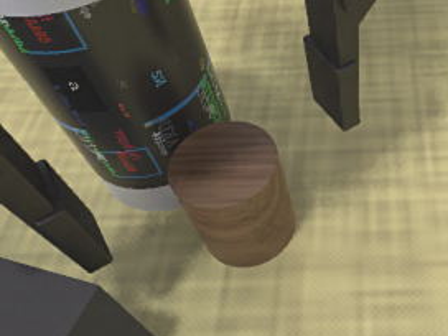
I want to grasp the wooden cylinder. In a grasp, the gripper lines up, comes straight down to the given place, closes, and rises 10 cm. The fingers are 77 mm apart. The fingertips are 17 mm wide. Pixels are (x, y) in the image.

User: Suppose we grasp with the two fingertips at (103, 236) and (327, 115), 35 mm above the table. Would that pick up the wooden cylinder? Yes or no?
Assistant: Yes
